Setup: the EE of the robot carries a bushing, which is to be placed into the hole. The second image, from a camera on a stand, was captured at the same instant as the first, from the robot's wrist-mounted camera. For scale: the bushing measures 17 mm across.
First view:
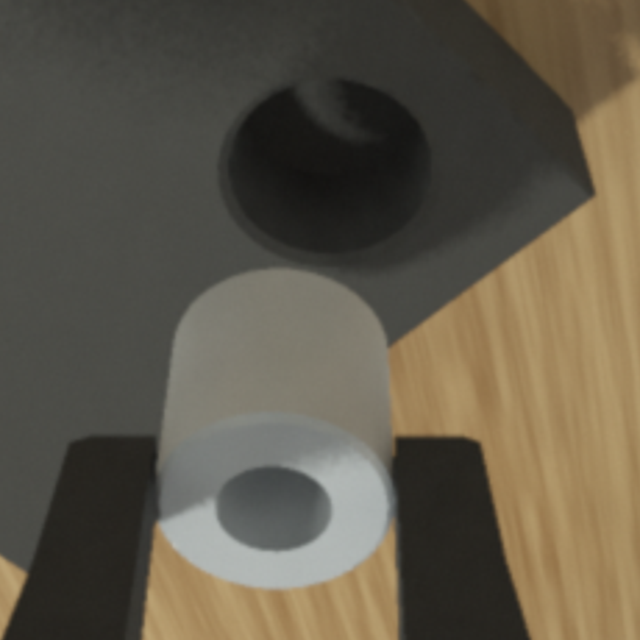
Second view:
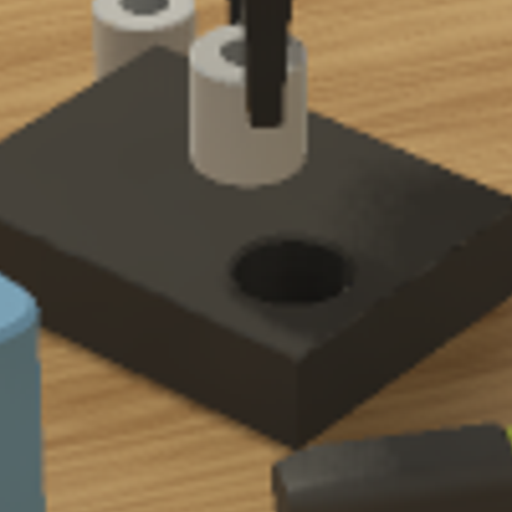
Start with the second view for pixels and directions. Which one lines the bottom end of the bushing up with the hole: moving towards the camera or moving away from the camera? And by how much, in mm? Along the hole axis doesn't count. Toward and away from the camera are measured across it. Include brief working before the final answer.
The second view: leading end at [248, 154], hole at [292, 268]
The first view: leading end at [280, 357], hole at [330, 174]
Let g be the gap along the axis, d the offset away from the second view's camera, and s the offset to the right in the second view
s ≈ -6.6 mm
In the second view it looks 16.7 mm out along the axis: 0.83 g + 0.55 d = 16.7
In the first view it looks -3.9 mm across the axis (right is positive): -0.99 d + 0.12 s = -3.9
Solving: g = 18.0 mm, d = 3.1 mm
So: towards, 3.1 mm
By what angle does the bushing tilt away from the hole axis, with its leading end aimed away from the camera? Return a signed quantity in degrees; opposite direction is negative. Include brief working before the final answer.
If it were straight, the bushing would be seen about 58° from end-on
It's seen about 58° from end-on
Its tail end leans 58 - 58 = 0°
So: 0
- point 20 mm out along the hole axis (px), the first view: [329, 308]
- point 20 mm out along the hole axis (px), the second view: [293, 154]
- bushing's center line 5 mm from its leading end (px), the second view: [248, 125]
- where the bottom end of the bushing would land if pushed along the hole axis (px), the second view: [248, 257]
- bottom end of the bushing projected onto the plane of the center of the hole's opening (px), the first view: [286, 234]
